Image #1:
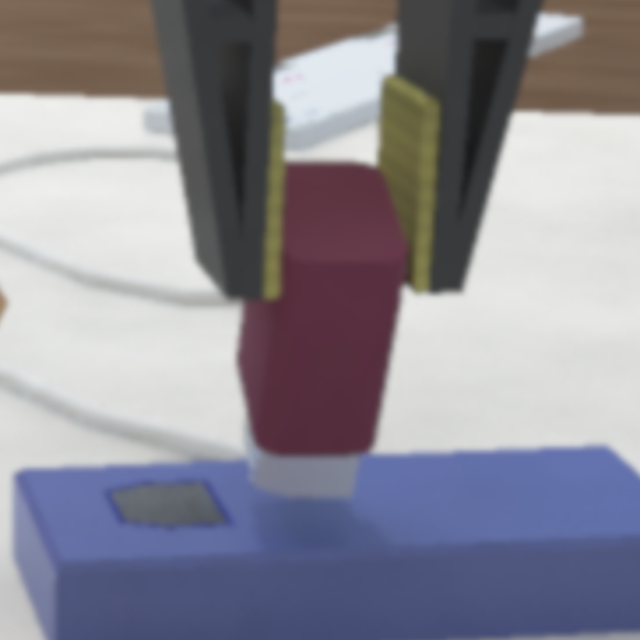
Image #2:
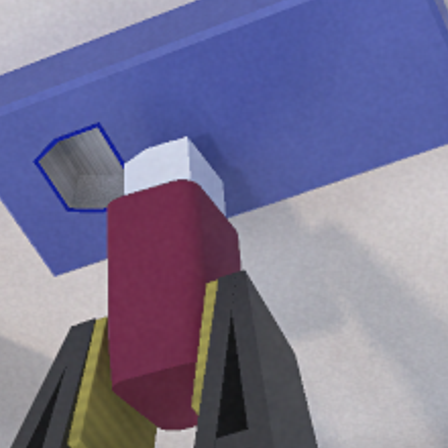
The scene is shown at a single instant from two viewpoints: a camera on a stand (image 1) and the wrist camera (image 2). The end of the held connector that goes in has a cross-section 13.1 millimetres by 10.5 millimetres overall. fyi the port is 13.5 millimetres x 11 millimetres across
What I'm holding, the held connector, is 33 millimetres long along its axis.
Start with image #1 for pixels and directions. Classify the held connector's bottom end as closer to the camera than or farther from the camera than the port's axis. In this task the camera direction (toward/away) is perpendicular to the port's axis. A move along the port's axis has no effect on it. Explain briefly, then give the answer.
Image #1: tip at (294, 461), port at (166, 504)
Image #2: tip at (171, 168), port at (86, 173)
Let g be the gap along the axis, d the offset away from image #1's camera, and s the offset to the right in image #1
s ≈ 14.0 mm
In image #1 it looks 5.2 mm out along the axis: 0.94 g + 0.34 d - 0.01 s = 5.2
In image #2 it looks -3.6 mm out along the axis: 0.63 g - 0.69 d - 0.36 s = -3.6
Solving: g = 4.8 mm, d = 2.3 mm
=> farther
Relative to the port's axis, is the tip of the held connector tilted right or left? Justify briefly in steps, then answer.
Tip at (294, 461)
30 mm back along its center line: (329, 238)
If it were straight, that would be at (307, 194)
The difference has a component of 21.3 px right
At about 9.6 px/mm, that's 21.3 / 9.6 = 2.2 mm
Its back end leans asin(2.2 / 30) = 4° that way, so its tip points left
=> left
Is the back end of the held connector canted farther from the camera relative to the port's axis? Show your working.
If it were straight, the held connector would be seen about 71° from end-on
It's seen about 51° from end-on
Its back end leans 71 - 51 = 20° closer to the camera, so its tip points farther from the camera
=> no
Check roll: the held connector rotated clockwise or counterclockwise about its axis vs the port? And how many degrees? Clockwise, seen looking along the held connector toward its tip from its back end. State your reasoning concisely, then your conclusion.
Across its tip, its midline runs from (247, 461) to (341, 460)
Matched to the port, that would run from (248, 463) to (341, 458)
So it's rolled about 4° clockwise
=> clockwise, 4°
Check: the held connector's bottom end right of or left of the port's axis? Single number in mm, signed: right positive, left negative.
14.0
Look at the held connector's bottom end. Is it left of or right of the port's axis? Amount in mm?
right, 14.0 mm
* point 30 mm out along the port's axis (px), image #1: (173, 240)
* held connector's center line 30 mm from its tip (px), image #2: (182, 371)
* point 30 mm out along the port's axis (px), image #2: (44, 321)
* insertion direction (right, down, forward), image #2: [0.02, -0.47, 0.88]
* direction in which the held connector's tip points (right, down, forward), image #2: [-0.12, -0.74, 0.67]
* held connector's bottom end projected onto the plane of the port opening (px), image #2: (175, 148)
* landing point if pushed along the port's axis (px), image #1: (292, 502)
